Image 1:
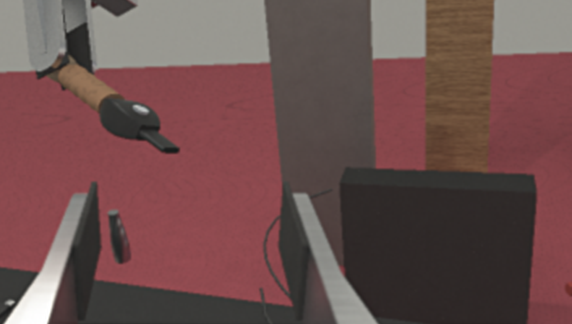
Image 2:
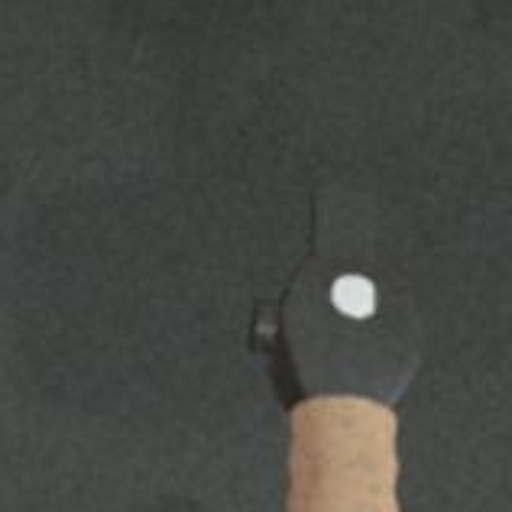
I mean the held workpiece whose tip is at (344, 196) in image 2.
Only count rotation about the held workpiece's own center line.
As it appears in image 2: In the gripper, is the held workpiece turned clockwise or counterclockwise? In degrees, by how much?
clockwise, 14°

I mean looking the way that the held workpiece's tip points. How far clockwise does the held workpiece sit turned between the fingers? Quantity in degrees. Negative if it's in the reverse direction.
14

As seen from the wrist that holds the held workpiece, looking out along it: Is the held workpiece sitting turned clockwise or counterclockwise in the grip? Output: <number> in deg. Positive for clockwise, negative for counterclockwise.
14

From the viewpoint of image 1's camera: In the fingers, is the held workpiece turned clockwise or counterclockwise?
counterclockwise
